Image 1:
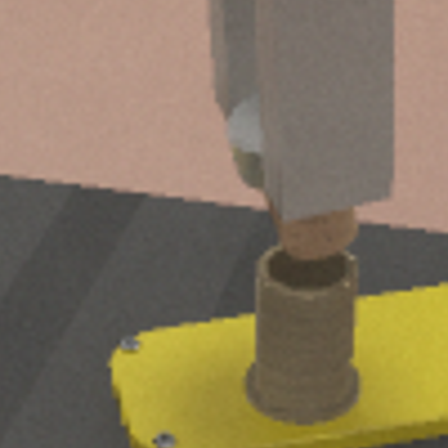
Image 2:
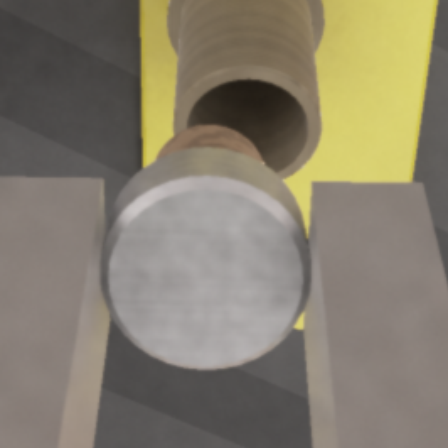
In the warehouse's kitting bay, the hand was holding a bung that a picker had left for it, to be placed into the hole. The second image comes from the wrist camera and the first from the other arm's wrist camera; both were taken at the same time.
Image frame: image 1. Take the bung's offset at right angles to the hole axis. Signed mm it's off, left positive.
-2.0 mm

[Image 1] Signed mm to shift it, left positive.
2.0 mm

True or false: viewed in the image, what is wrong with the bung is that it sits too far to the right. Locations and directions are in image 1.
True

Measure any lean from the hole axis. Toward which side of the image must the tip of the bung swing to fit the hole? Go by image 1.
Left

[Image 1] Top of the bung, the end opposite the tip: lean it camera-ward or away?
Away

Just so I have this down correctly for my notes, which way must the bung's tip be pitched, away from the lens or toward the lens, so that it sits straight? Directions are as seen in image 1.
Toward

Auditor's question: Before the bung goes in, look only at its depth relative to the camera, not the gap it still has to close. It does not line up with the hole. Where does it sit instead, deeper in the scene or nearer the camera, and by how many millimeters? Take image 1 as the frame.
Nearer the camera, 4.4 mm

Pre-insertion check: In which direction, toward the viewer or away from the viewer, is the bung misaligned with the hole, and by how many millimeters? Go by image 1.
Toward the viewer, 4.4 mm

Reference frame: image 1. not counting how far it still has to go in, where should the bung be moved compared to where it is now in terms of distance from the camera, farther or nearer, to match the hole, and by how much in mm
farther, 4.4 mm
